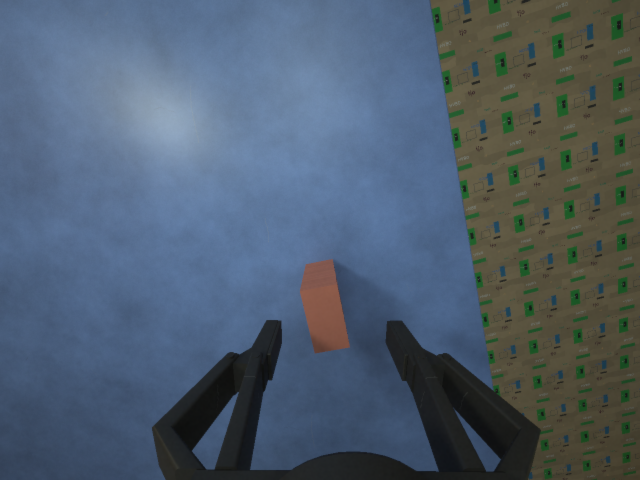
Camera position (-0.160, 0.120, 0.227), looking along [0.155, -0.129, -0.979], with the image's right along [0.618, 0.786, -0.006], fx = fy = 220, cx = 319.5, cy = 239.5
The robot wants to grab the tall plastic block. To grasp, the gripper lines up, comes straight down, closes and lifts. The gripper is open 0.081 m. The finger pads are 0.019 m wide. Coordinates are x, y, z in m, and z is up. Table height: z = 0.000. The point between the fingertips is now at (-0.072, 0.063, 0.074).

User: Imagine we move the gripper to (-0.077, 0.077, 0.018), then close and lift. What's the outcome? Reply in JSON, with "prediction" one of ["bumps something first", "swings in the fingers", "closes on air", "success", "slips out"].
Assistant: {"prediction": "success"}

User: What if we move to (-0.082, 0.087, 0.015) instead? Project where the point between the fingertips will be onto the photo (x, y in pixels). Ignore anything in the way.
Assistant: (343, 276)

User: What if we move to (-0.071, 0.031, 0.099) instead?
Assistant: (299, 380)

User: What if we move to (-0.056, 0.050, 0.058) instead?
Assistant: (331, 342)

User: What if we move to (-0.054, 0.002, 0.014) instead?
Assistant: (295, 340)

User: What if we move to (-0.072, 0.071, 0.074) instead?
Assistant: (341, 326)
